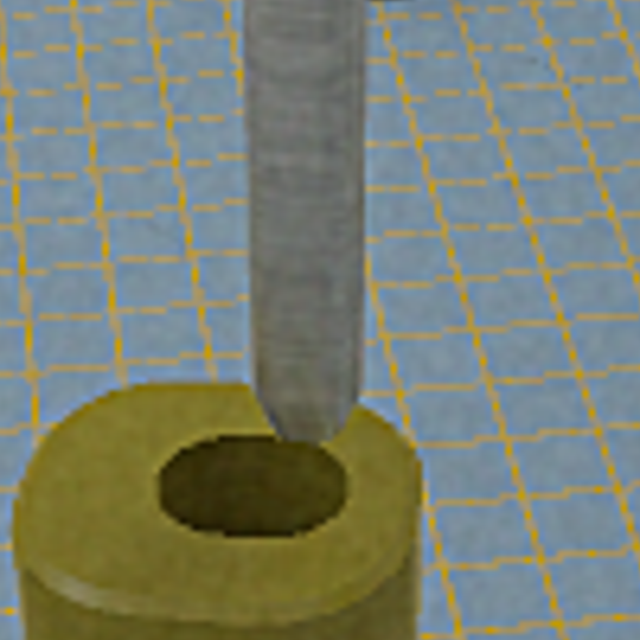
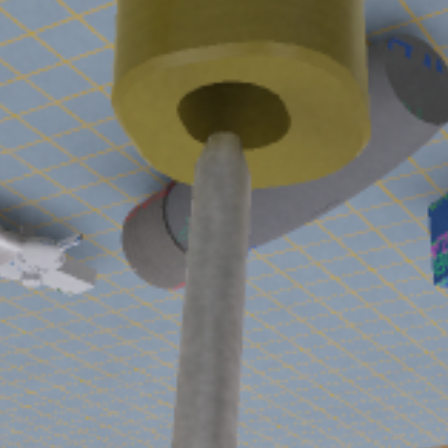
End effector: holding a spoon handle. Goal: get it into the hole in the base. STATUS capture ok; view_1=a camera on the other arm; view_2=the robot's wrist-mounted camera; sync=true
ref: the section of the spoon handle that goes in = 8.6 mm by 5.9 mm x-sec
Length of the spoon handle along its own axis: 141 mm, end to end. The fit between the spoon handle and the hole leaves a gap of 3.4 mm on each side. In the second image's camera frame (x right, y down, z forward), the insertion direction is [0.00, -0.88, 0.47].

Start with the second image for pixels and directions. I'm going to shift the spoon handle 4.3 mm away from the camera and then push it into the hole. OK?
Not yet. Swing the spoon handle's back end 3° right, pivoting on its leading end. Roll it 6° counterclockwise, as seen from its back end. Then make that move, and push it straight in.
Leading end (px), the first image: (307, 429)
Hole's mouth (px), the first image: (252, 485)
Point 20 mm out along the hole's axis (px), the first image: (244, 272)
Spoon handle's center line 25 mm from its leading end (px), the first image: (305, 134)
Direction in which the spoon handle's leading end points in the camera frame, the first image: [0.04, 0.75, 0.66]
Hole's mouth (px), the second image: (234, 117)
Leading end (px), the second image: (225, 143)
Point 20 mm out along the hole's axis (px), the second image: (234, 273)
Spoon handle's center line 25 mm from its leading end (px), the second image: (210, 355)
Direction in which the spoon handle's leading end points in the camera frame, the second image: [0.05, -0.89, 0.46]
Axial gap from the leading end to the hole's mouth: 6.1 mm
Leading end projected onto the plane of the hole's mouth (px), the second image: (226, 97)
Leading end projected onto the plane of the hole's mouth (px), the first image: (308, 491)

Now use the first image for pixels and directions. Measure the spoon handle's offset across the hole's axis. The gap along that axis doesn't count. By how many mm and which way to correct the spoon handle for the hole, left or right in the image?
4.3 mm left
